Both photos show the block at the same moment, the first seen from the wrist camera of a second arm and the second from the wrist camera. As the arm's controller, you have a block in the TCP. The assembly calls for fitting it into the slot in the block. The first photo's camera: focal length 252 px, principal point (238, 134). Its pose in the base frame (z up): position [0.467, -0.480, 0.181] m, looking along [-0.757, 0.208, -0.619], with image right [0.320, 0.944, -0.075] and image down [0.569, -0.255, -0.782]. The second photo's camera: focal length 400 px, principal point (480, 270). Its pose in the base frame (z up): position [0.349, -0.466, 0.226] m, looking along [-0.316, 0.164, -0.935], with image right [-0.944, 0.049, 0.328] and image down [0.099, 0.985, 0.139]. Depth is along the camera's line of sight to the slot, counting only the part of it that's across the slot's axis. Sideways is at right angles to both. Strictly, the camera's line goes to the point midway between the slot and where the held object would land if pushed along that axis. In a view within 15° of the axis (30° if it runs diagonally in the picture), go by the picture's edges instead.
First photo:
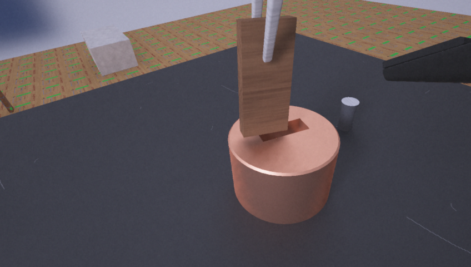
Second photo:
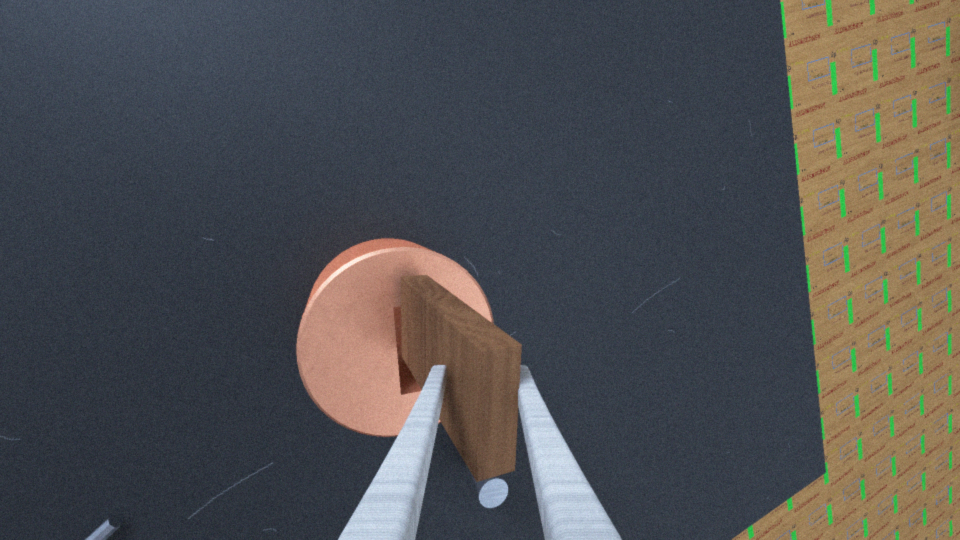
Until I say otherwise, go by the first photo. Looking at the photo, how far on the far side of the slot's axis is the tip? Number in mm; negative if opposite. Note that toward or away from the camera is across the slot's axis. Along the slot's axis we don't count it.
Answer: -6.9
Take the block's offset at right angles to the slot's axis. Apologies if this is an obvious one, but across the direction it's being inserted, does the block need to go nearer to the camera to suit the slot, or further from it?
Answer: further
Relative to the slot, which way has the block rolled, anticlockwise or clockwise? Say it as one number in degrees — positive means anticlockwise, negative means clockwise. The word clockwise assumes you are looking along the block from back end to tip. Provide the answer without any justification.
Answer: -3
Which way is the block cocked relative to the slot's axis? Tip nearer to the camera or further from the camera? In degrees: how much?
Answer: Nearer, 6 degrees
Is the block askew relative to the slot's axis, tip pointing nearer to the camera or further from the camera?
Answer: Nearer
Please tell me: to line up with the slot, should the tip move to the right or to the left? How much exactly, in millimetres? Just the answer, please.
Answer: Right, 14.6 mm
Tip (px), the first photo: (263, 130)
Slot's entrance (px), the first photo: (282, 129)
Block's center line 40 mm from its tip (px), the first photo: (264, 80)
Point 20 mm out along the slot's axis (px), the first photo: (283, 108)
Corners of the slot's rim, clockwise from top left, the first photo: (255, 130), (299, 118), (309, 128), (263, 141)
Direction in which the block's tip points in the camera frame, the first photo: [0.03, 0.84, 0.53]
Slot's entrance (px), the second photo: (415, 349)
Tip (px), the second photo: (414, 315)
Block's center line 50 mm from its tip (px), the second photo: (456, 365)
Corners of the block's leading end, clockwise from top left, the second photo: (400, 276), (426, 274), (426, 352), (401, 356)
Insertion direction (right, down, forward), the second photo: [-0.33, -0.14, 0.93]
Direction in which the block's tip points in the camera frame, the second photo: [-0.41, -0.20, 0.89]
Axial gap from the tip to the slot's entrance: 4.3 mm
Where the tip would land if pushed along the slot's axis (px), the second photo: (412, 313)
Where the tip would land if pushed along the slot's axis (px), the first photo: (263, 134)
